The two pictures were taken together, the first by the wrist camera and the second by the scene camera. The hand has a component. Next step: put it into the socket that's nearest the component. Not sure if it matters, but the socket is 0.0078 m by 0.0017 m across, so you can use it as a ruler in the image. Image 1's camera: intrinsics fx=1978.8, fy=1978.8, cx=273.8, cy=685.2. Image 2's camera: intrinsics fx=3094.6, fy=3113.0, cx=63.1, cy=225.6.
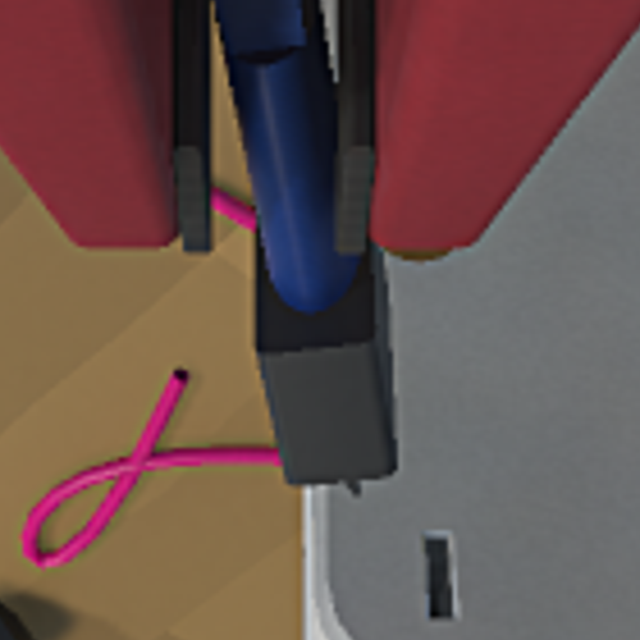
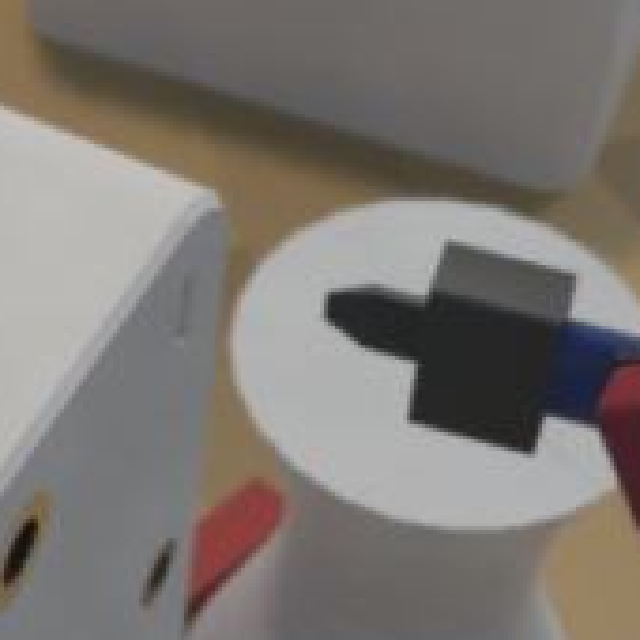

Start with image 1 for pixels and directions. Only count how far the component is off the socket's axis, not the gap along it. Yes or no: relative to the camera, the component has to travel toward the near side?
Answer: No
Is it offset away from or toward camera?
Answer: Toward
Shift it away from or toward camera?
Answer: Away
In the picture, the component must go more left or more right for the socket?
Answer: More right
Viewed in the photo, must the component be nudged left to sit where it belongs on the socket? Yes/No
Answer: No
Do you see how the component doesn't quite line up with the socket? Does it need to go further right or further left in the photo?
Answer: It needs to go further right.
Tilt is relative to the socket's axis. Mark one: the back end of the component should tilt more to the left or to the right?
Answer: right
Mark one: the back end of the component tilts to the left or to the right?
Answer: left
